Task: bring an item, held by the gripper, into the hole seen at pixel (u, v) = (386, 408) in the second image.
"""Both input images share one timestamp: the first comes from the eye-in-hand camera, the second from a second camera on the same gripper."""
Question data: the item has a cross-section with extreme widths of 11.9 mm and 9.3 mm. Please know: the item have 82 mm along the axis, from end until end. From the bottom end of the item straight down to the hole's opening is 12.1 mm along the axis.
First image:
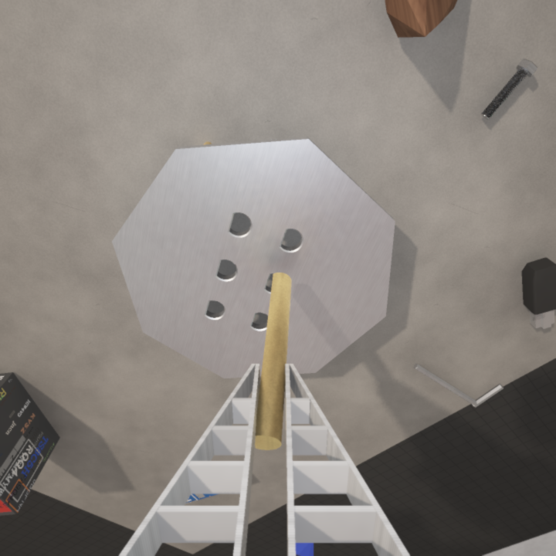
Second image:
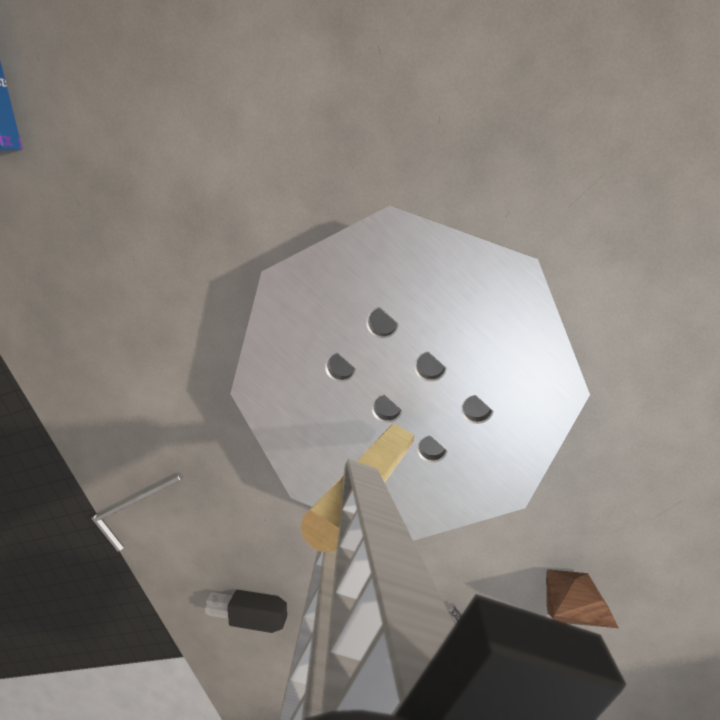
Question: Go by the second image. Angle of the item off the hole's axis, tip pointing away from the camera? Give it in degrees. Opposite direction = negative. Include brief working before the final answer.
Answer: Tip at (400, 435)
50 mm back along its center line: (361, 482)
If it were straight, that would be at (386, 507)
The difference has a component of 15.9 px nearer to the camera
At about 2.65 px/mm, that's 15.9 / 2.65 = 6.0 mm
Its tail end leans asin(6.0 / 50) = 7° that way, so its tip points further from the camera
So: 7
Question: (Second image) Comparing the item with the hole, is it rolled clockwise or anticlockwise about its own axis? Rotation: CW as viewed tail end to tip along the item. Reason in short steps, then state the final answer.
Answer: Across its tip, its midline runs from (388, 428) to (412, 442)
Matched to the hole, that would run from (390, 425) to (410, 446)
So it's rolled about 19° anticlockwise
So: Anticlockwise
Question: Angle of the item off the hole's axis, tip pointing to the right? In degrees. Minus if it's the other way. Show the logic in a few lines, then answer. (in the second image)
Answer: Tip at (400, 435)
50 mm back along its center line: (361, 482)
If it were straight, that would be at (386, 507)
The difference has a component of 29.7 px to the left
At about 3.14 px/mm, that's 29.7 / 3.14 = 9.5 mm
Its tail end leans asin(9.5 / 50) = 11° that way, so its tip points to the right
So: 11
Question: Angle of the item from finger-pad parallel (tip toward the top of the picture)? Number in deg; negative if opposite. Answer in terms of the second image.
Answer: -4
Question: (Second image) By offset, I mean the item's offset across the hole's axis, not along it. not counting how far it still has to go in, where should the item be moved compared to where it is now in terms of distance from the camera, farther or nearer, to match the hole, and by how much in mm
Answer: nearer, 5.0 mm
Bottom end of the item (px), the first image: (280, 281)
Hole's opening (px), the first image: (273, 283)
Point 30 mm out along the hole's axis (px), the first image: (273, 316)
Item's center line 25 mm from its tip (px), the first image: (276, 318)
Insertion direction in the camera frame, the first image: [-0.02, -0.52, 0.85]
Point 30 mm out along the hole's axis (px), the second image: (377, 440)
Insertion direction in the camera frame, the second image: [0.16, -0.32, 0.93]
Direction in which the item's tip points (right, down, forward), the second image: [0.32, -0.15, 0.94]
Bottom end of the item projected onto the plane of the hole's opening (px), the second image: (402, 423)
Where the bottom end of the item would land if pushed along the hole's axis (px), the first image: (279, 269)
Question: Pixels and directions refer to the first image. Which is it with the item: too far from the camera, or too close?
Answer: Too close to the camera, 9.1 mm.
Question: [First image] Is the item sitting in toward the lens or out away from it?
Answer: in
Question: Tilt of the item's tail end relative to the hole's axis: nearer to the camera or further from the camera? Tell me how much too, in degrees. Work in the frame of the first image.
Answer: 12° further
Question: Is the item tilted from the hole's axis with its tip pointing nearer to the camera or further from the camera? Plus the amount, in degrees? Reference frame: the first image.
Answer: 12° nearer
